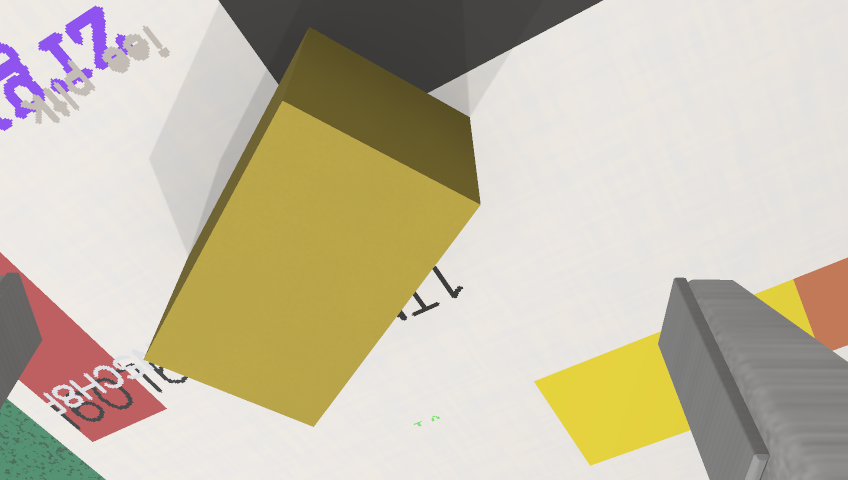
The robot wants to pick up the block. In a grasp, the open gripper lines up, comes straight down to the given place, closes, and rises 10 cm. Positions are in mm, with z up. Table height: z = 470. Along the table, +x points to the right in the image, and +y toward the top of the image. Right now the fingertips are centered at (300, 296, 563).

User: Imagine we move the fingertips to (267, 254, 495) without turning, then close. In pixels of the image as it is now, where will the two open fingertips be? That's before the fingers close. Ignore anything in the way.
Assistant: (62, 266) and (438, 269)

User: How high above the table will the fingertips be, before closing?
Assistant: 25 mm

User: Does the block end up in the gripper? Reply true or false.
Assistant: true
